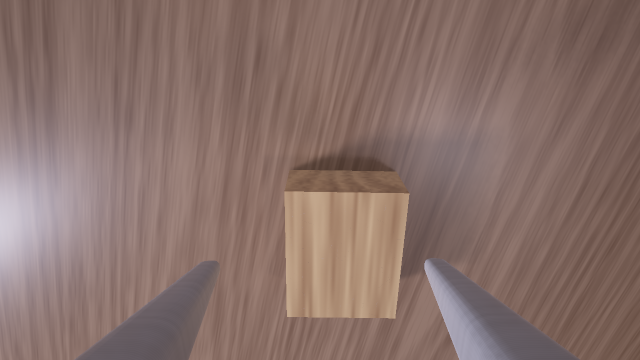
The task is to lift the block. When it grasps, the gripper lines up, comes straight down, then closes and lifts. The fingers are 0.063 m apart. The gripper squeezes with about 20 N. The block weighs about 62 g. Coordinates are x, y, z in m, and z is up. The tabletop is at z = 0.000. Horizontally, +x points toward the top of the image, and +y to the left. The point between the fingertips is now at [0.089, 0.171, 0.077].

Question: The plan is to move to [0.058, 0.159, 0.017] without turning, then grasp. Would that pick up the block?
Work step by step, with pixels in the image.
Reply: Open fingertips: [281, 250] and [409, 248]
Their height above the table: 0.017 m
Way in: clear.
The fingers overlap it by 0.011 m from their tips.
Width at the pads: 0.053 m
Once gripped, the pads press on it head-on.
Weight: about 62 g
Center of mass: [342, 243], 0.001 m horizontally from the middle of where it's gripped
The pads can hold that.
Answer: Yes

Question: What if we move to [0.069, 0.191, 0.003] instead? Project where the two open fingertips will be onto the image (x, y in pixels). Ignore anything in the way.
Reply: [221, 216] and [342, 215]
